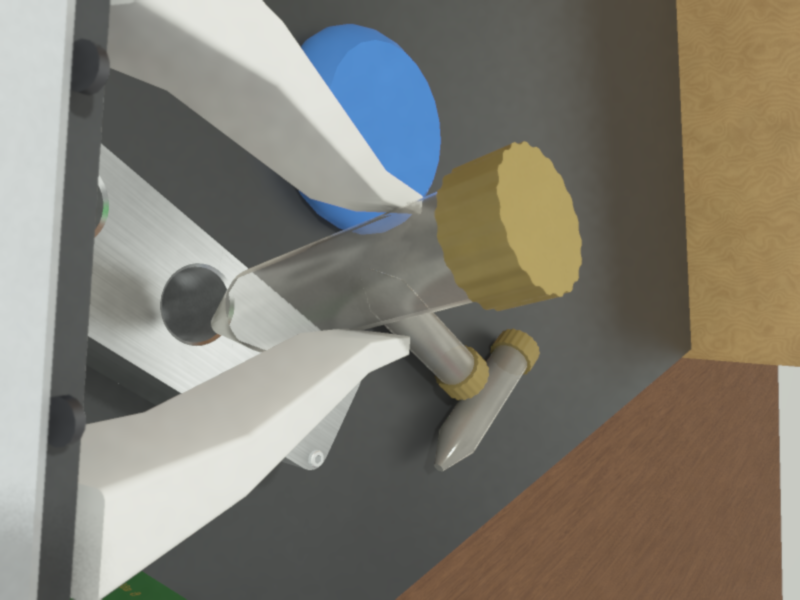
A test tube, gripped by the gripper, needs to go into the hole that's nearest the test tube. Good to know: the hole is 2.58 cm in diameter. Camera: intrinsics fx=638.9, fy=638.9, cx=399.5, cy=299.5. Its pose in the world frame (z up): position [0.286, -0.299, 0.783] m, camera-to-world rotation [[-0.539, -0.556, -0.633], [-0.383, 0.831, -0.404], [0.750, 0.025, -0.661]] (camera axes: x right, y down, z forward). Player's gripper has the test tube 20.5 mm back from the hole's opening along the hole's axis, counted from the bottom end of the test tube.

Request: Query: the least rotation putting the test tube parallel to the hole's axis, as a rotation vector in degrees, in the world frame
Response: [-11, -7, 0]

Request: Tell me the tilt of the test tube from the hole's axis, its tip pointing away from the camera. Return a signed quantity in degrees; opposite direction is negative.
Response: 1

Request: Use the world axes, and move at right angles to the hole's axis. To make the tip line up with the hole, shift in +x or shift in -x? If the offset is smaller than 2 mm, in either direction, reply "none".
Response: none

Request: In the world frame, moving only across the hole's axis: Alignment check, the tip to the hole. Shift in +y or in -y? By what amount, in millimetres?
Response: 7.3 mm -y

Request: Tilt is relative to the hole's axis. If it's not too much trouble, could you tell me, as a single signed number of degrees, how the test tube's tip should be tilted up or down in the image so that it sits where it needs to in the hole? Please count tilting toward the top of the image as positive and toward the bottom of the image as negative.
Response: +13°

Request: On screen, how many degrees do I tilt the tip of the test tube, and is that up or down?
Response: 13°, up

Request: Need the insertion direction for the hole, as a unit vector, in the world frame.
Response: [0.00, 0.00, -1.00]

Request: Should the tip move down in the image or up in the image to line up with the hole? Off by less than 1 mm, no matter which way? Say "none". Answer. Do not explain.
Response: up

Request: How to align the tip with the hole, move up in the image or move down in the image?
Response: up

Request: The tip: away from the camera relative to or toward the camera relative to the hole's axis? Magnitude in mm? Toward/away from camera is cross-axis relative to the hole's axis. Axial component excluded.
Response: 4.6 mm toward

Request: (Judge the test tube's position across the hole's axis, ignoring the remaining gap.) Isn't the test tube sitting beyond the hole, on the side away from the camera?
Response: No
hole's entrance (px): [199, 304]
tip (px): [220, 324]
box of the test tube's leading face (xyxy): [211, 314, 228, 334]
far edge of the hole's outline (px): [231, 307]
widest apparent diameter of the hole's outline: 76 px
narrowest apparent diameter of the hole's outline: 68 px
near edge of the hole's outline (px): [163, 301]
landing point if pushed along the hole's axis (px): [185, 321]
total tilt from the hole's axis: 13 degrees
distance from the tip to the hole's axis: 7.4 mm
